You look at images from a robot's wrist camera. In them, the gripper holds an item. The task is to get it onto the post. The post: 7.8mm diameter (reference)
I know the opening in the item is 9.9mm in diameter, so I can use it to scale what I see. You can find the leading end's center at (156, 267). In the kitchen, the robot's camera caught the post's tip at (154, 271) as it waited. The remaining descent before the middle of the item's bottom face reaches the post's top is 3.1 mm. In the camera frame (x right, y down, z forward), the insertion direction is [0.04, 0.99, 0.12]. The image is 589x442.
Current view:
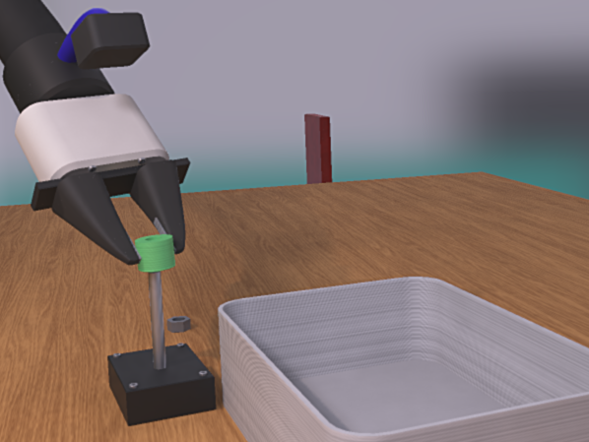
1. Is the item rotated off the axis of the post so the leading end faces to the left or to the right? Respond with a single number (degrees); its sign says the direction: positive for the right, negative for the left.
+3

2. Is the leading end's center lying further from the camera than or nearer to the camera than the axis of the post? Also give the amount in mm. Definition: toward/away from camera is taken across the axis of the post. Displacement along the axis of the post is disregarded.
Hard to tell from this view: somewhere between 7.0 mm nearer and 4.0 mm further. A closer look or another angle would help.
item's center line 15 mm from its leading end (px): (154, 243)
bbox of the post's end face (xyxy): [147, 270, 160, 273]
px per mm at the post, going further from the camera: 0.4
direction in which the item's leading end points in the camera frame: [0.09, 0.99, 0.13]
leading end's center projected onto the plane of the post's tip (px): (157, 272)
